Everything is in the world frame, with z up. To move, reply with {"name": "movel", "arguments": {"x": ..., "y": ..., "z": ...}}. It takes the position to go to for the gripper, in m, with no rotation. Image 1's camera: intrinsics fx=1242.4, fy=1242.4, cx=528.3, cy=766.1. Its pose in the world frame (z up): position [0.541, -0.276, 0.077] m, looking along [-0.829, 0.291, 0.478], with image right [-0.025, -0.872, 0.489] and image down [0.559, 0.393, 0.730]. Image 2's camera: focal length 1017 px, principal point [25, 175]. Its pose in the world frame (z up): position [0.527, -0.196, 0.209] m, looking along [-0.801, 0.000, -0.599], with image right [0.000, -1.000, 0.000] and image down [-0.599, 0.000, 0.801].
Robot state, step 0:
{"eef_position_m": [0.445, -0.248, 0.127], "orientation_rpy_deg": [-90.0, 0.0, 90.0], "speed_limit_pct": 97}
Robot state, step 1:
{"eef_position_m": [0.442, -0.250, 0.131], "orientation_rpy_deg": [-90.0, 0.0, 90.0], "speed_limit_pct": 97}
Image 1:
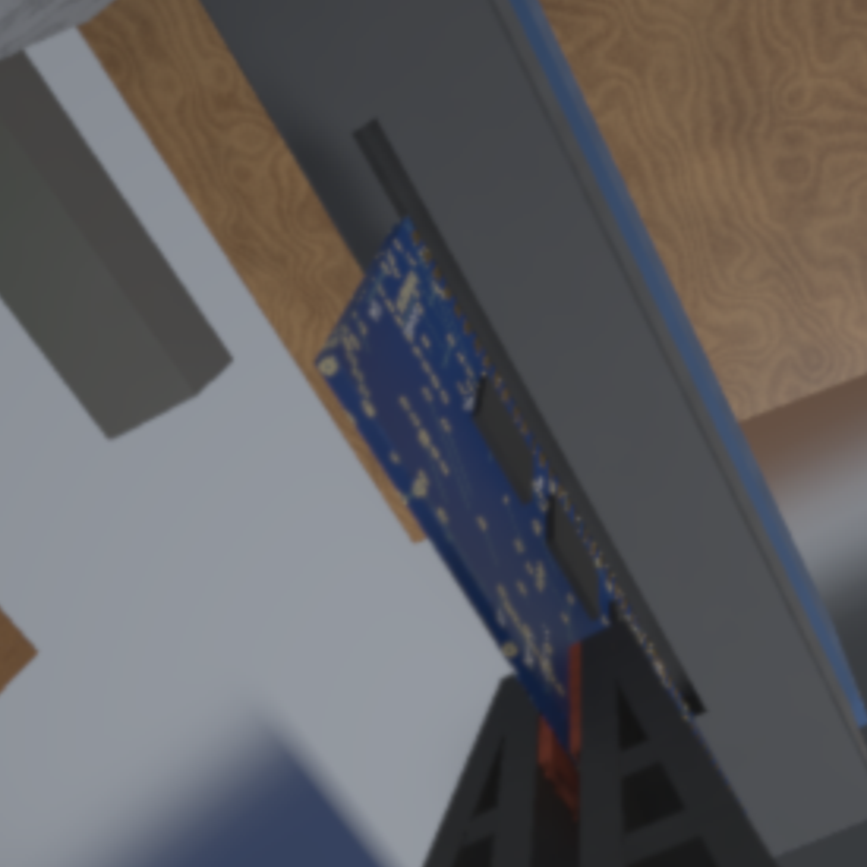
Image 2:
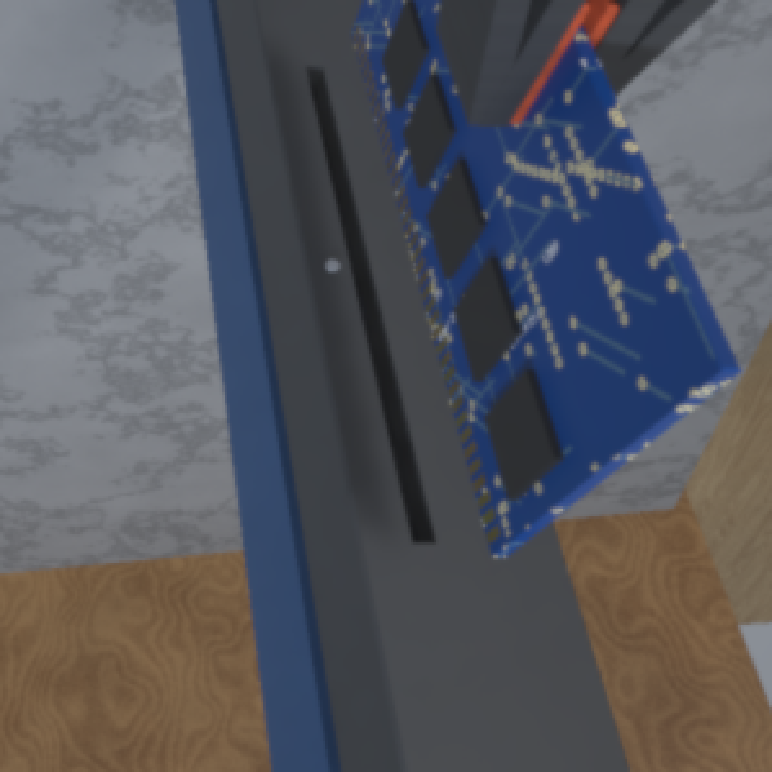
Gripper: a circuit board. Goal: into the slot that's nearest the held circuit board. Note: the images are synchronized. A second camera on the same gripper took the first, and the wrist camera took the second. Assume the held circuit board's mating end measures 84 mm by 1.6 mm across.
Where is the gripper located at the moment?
[0.442, -0.250, 0.131]

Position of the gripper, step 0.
[0.445, -0.248, 0.127]

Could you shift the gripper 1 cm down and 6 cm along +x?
{"name": "movel", "arguments": {"x": 0.502, "y": -0.250, "z": 0.121}}

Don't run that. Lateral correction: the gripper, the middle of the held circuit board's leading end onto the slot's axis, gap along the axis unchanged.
{"name": "movel", "arguments": {"x": 0.442, "y": -0.248, "z": 0.123}}
